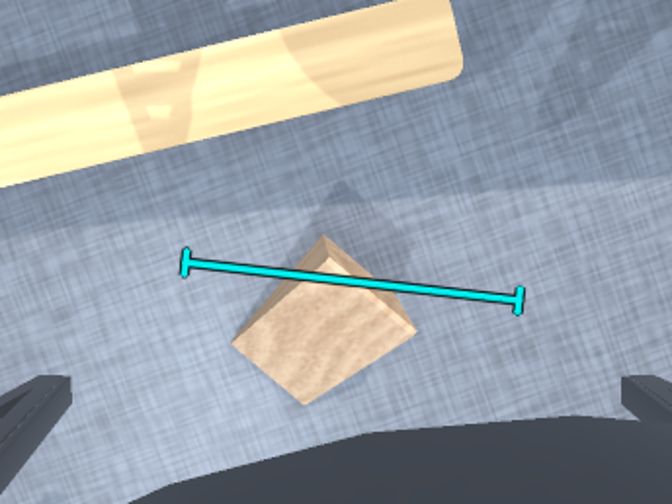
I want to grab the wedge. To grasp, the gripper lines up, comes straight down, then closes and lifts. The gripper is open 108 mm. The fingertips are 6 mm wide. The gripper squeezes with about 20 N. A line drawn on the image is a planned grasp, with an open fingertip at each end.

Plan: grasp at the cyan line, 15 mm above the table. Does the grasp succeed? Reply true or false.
false
